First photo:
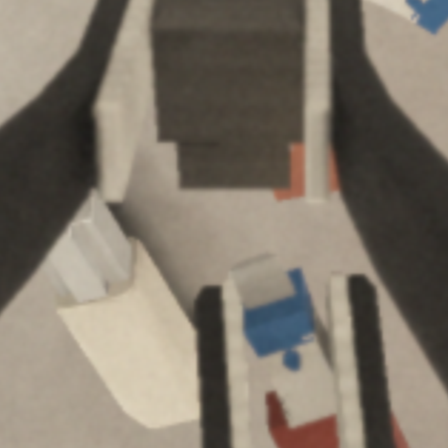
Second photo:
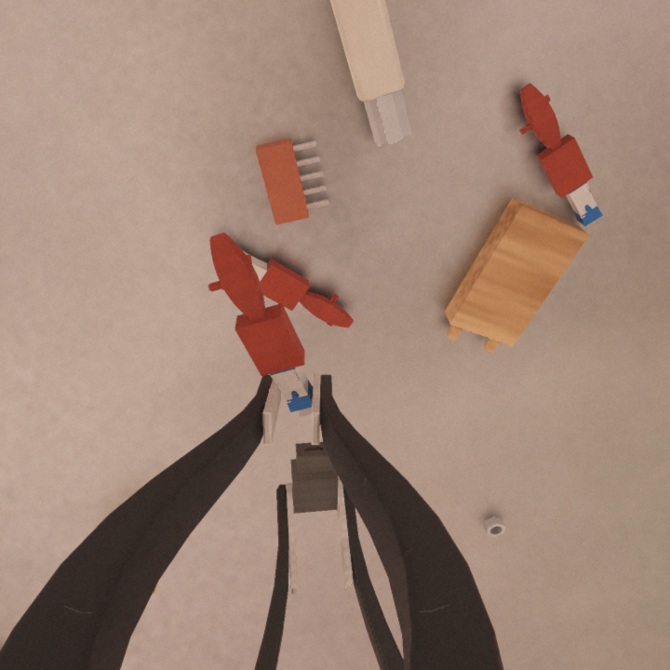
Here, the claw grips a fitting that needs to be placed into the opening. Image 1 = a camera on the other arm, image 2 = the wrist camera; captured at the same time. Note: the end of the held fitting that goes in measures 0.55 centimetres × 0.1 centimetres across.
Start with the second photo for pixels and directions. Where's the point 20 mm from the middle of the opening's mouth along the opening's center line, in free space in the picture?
(313, 396)
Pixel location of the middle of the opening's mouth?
(313, 448)
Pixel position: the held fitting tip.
(309, 413)
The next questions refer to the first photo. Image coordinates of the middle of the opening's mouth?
(236, 169)
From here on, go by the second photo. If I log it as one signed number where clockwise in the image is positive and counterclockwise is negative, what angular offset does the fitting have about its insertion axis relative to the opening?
6°
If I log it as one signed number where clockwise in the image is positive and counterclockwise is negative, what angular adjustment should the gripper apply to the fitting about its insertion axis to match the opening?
-6°
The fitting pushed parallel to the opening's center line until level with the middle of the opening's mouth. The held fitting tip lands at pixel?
(309, 448)
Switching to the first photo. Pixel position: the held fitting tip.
(252, 260)
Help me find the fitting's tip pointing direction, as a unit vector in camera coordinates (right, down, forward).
[-0.33, -0.81, -0.49]
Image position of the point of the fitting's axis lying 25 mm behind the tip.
(331, 421)
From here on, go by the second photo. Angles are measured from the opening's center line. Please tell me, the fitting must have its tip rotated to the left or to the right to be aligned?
To the left.
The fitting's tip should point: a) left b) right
a
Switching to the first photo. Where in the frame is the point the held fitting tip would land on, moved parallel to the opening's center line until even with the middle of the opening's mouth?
(249, 167)
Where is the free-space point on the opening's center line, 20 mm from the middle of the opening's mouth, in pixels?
(241, 302)
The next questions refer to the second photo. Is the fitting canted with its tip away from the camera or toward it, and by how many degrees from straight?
Tip away from the camera, 8°
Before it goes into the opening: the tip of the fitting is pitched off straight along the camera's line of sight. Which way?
Away from the lens
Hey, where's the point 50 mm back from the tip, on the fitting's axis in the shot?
(237, 275)
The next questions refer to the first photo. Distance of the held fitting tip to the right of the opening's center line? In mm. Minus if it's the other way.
+1
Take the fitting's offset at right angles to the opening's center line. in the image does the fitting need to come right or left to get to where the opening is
left
